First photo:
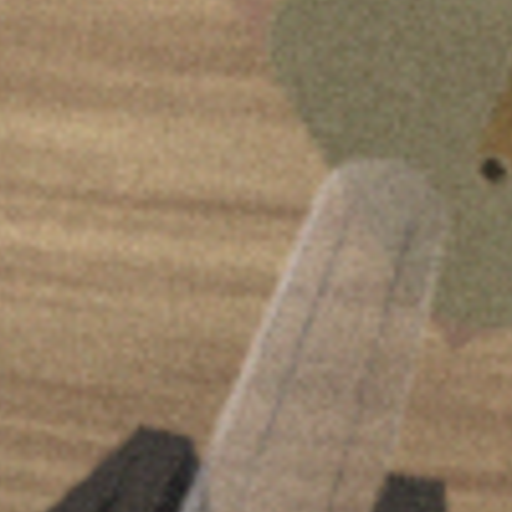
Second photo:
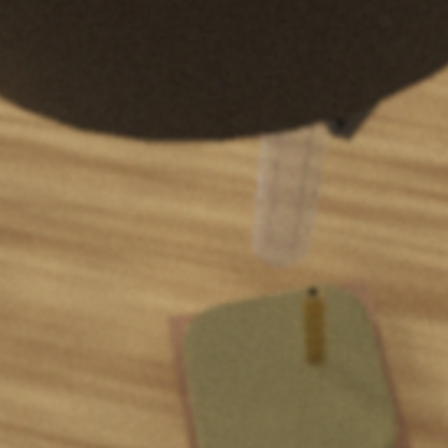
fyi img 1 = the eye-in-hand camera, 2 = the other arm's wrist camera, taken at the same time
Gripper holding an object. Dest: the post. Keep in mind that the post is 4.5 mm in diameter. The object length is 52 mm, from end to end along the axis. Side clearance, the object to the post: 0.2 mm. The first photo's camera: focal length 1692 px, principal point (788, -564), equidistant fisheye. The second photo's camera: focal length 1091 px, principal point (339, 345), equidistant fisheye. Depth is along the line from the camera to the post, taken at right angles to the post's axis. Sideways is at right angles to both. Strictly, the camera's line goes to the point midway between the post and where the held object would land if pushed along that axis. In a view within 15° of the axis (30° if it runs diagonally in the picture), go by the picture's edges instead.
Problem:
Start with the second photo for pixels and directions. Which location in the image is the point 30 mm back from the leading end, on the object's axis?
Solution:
(294, 138)
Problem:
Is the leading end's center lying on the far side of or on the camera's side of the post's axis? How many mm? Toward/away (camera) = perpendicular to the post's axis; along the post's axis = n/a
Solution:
Far side, 3 mm
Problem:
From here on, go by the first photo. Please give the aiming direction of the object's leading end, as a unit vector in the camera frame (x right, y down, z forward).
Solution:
[-0.08, 0.01, 1.00]
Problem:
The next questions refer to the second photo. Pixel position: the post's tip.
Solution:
(313, 292)
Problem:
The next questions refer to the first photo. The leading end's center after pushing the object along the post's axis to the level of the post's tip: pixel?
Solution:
(418, 151)
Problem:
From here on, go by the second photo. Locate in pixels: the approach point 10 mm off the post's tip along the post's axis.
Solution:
(312, 263)
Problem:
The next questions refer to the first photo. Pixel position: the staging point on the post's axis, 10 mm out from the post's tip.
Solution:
(468, 225)
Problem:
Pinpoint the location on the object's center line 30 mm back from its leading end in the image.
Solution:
(311, 426)
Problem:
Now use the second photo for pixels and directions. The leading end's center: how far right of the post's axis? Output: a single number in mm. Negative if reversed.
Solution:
-5
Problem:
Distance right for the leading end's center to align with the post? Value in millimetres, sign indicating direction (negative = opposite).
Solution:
5
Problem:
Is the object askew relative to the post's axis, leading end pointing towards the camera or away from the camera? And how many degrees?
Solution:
Away, 0.7 degrees
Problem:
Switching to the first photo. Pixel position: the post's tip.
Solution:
(492, 171)
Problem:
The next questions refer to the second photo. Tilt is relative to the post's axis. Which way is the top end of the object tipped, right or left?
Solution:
It's tipped right.
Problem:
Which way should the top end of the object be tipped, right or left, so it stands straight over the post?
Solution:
It should be tipped left.
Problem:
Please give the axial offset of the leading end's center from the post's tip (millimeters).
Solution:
12 mm
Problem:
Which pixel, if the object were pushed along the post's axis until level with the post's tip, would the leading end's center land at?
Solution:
(284, 278)
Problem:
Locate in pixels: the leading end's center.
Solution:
(281, 243)
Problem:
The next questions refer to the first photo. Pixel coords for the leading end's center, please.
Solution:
(382, 216)
